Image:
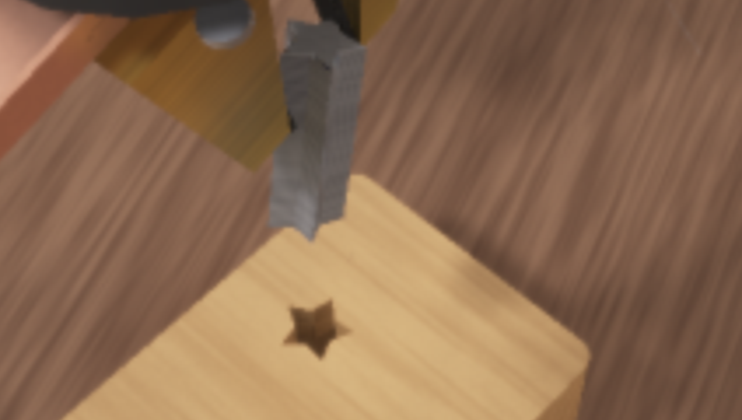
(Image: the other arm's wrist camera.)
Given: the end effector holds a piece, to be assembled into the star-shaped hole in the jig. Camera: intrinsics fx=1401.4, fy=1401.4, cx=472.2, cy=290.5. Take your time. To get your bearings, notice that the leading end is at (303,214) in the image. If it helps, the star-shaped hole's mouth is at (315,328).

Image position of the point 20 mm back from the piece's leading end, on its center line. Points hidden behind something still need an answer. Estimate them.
(313,114)
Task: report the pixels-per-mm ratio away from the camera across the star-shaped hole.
5.3
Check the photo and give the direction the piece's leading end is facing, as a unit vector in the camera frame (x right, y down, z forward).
[-0.16, 0.61, 0.77]
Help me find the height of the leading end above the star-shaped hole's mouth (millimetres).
35
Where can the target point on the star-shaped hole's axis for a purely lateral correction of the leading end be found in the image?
(299,209)
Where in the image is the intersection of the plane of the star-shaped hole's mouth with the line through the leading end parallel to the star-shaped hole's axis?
(319,333)
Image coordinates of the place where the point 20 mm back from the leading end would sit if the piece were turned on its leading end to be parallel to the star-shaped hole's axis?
(292,129)
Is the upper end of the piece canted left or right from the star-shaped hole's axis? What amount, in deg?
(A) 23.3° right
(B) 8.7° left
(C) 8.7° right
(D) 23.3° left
C
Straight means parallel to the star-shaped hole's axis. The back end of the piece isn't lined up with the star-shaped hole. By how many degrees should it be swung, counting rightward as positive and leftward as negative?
-8.7°
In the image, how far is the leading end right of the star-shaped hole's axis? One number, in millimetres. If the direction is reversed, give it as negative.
0
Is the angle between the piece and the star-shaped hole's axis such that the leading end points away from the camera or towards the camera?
Towards
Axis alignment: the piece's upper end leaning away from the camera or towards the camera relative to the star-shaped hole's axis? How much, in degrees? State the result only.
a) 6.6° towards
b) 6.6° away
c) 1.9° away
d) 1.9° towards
b
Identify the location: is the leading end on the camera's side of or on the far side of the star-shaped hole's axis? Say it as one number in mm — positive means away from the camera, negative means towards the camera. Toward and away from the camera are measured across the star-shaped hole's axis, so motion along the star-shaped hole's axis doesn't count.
-1
